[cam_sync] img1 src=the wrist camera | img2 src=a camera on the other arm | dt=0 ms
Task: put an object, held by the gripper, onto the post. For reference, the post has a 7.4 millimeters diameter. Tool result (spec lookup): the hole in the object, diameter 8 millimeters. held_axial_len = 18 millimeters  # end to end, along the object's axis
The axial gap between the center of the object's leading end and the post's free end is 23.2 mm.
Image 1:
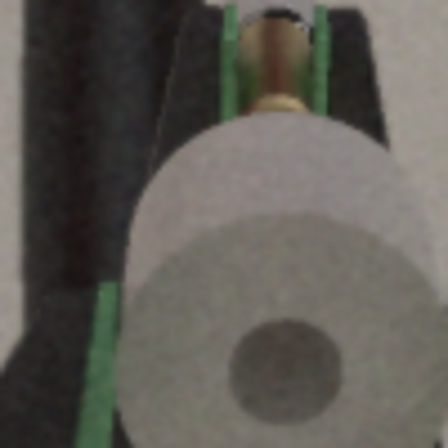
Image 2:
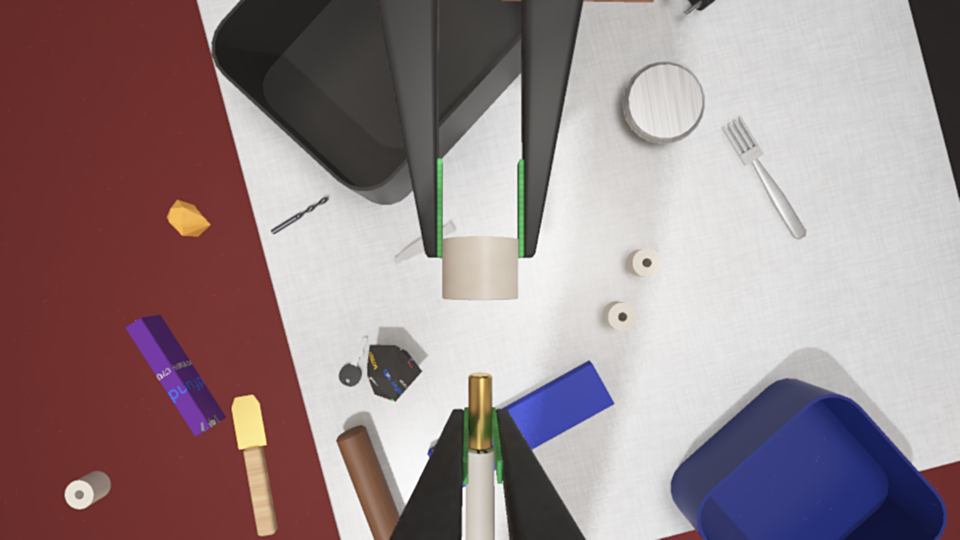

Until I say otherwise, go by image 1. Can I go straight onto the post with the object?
Yes. It's lined up and straight, so guide it straight on.
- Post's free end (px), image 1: (276, 138)
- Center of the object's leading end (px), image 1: (281, 254)
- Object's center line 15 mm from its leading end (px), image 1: (284, 349)
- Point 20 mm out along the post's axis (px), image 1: (280, 236)
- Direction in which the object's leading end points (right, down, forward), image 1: [-0.03, -0.18, 0.98]
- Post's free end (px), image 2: (480, 374)
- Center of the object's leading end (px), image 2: (480, 298)
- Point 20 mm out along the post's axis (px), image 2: (480, 309)
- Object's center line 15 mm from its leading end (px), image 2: (480, 250)
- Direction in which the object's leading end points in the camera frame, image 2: [0.00, 1.00, -0.02]
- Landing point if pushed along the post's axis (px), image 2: (480, 374)
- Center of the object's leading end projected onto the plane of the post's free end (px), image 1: (276, 138)

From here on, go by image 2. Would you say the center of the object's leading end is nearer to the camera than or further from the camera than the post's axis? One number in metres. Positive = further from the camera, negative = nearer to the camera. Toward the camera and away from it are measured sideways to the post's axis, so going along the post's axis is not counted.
0.0000
